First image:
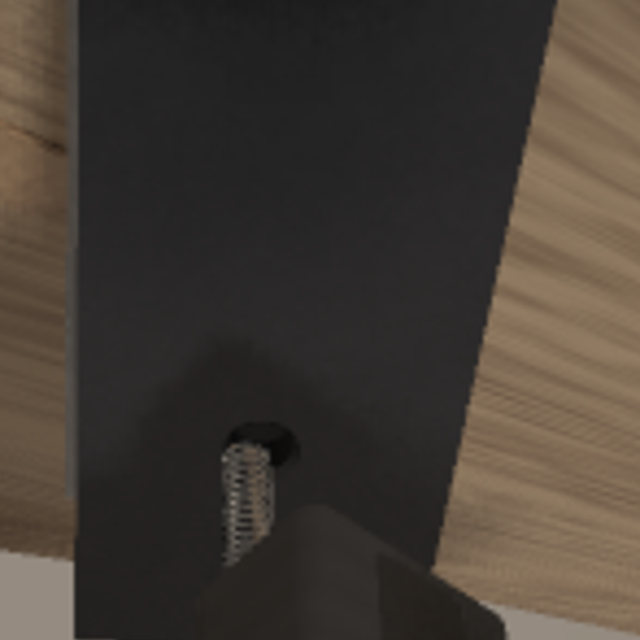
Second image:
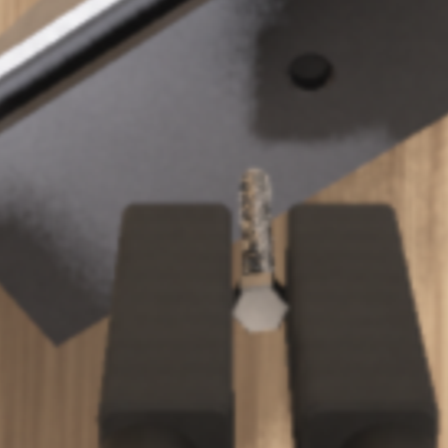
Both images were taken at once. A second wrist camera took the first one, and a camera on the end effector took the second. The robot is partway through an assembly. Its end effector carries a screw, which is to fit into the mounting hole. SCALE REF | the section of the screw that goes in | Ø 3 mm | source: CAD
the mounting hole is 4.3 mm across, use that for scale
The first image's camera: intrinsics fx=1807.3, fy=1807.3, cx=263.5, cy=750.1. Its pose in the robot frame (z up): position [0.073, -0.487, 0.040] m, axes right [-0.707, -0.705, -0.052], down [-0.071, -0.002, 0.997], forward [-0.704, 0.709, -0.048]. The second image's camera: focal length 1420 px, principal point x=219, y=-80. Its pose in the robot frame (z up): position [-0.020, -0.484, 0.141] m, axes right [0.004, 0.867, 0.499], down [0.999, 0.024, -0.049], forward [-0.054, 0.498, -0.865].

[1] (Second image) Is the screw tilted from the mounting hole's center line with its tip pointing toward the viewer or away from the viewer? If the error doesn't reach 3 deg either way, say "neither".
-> neither
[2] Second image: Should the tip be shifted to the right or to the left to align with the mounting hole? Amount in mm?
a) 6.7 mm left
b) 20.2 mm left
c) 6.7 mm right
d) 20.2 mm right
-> c
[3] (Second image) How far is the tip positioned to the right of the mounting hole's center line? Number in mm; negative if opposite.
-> -6.7
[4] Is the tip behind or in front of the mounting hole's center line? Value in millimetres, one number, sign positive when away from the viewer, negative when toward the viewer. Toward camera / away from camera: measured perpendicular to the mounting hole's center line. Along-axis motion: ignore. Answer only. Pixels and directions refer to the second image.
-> 5.7
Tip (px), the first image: x=246, y=459
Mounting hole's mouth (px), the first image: x=261, y=451
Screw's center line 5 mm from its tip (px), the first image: x=247, y=517
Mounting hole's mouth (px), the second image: x=310, y=75
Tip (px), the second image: x=254, y=180
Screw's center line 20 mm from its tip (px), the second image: x=259, y=294
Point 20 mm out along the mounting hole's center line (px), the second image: x=323, y=171
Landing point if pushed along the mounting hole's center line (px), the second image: x=251, y=127
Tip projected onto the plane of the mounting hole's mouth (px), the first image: x=247, y=345
